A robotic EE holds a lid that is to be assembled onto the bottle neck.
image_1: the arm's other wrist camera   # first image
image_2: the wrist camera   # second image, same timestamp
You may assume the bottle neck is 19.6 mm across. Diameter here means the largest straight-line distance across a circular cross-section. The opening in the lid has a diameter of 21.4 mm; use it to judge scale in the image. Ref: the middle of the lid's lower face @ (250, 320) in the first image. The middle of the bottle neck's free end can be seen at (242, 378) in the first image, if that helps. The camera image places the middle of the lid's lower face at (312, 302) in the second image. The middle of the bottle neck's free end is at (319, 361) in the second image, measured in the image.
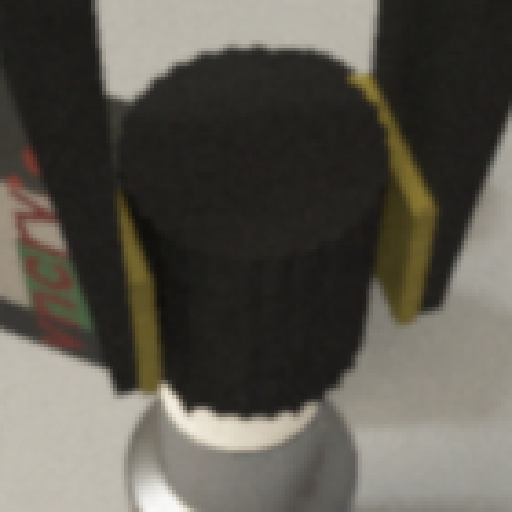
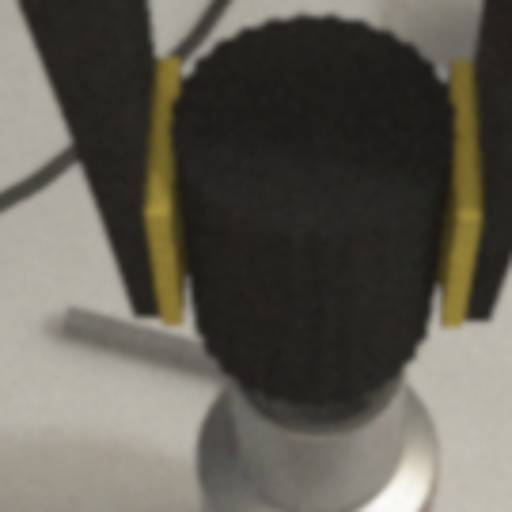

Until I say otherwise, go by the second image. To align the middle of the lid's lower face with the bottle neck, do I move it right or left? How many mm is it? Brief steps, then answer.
Leading end at (312, 302), bottle neck at (319, 361)
Gap along the axis ≈ 11.4 mm
Pushed straight on, it lands at (311, 361)
Its miss has a component of 7.9 px left
Scale that way ≈ 9.09 px/mm
Offset = 7.9 / 9.09 = 0.9 mm
Answer: 0.9 mm right
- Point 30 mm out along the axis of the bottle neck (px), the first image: (243, 215)
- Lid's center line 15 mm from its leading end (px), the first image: (251, 235)
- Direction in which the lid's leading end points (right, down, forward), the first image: [0.00, 0.46, 0.89]
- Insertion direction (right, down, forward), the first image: [0.00, 0.46, 0.89]
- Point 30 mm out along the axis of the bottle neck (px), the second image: (322, 188)
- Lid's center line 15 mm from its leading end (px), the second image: (312, 212)
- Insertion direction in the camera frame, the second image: [0.01, 0.48, 0.88]
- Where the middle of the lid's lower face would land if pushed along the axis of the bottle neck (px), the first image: (249, 376)
